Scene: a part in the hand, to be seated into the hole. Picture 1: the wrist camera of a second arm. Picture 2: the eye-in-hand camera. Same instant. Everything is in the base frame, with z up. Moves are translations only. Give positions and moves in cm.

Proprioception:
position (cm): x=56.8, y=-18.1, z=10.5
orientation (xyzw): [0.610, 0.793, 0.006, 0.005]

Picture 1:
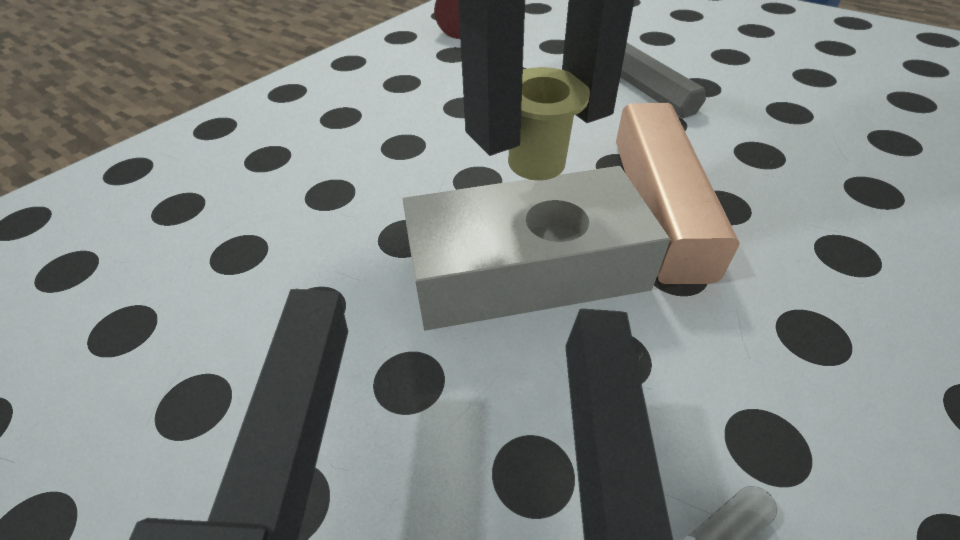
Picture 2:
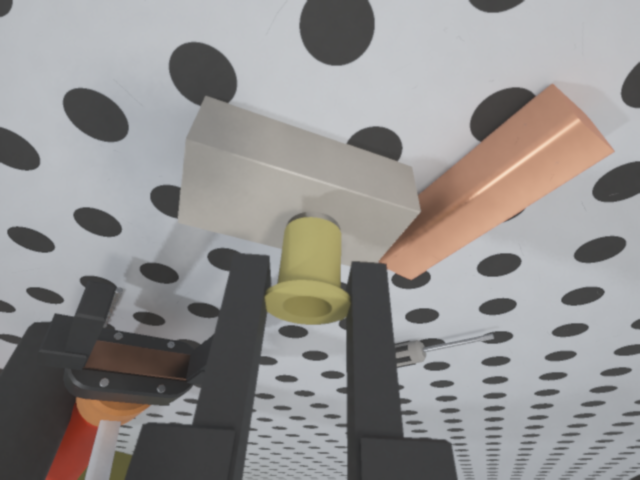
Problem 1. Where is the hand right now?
x=56.8, y=-18.1, z=10.5
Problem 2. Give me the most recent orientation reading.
[0.610, 0.793, 0.006, 0.005]
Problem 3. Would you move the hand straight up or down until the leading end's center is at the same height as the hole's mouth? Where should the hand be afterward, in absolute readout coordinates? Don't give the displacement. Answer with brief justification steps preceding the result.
Now at x=56.8, y=-18.1, z=10.5
Move by x=0.0, y=0.0, z=-1.7
x: 56.8 + 0.0 = 56.8
y: -18.1 + 0.0 = -18.1
z: 10.5 - 1.7 = 8.8
Answer: x=56.8, y=-18.1, z=8.8
